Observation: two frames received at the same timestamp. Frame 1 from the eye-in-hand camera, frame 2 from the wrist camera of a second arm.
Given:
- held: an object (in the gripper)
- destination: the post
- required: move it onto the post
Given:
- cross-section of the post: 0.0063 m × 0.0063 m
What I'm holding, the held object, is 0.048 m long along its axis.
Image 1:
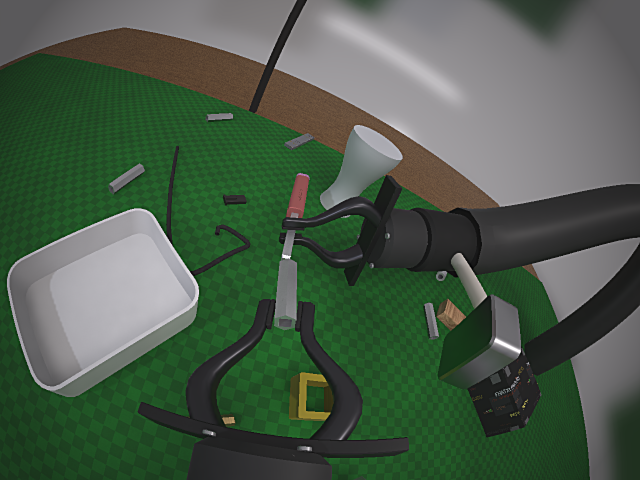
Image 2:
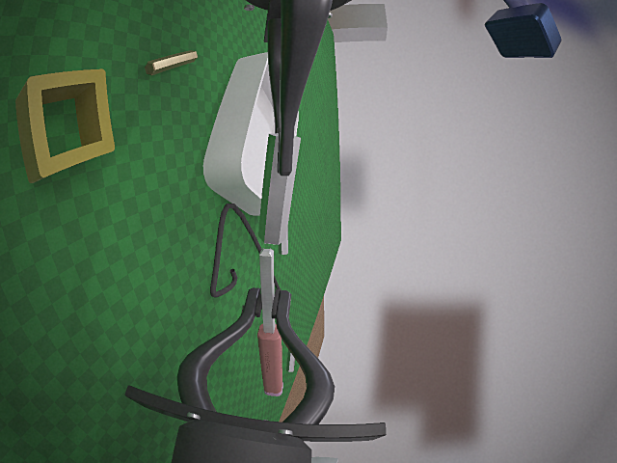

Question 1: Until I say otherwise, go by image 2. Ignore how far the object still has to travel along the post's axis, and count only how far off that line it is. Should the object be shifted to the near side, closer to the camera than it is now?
No
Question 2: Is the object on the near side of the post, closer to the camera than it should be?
Yes
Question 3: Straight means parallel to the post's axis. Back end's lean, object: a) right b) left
a
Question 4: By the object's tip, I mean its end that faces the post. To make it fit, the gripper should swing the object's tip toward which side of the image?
Right
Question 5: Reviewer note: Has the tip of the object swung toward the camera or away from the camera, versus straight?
The tip has swung 5° away from the camera.
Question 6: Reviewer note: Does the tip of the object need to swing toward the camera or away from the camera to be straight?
The tip needs to swing 5° toward the camera.
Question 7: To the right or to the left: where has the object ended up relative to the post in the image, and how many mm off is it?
To the right, 2.8 mm
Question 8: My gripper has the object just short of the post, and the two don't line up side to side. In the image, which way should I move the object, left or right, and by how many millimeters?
Left, 2.8 mm
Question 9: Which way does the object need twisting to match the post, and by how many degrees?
Clockwise, 6°
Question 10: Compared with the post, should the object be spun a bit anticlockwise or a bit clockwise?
clockwise
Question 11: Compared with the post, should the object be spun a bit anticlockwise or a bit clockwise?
clockwise
